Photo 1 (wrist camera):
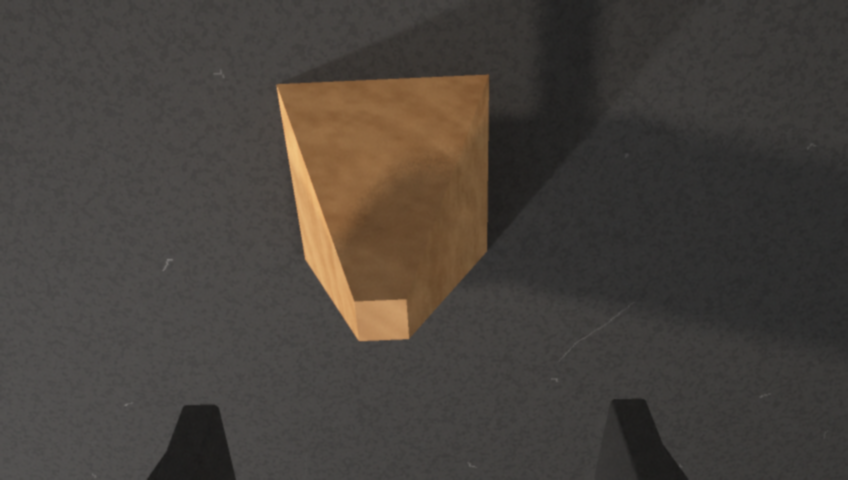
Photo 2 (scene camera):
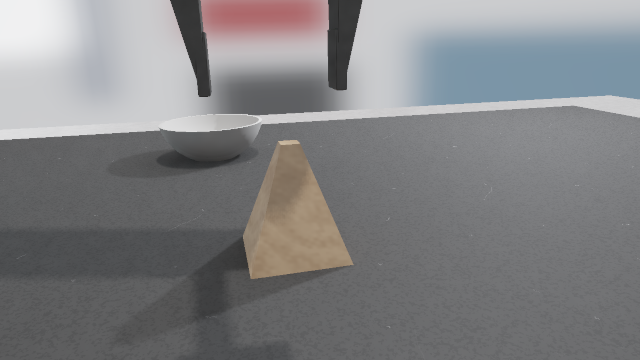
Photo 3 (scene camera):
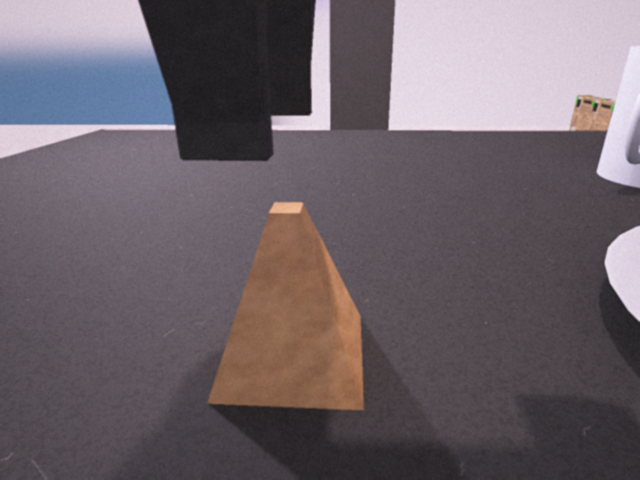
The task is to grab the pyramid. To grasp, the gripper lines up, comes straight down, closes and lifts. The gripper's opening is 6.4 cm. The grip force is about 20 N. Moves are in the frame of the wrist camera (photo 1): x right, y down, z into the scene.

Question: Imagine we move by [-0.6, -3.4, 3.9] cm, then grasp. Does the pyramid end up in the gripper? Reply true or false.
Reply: true
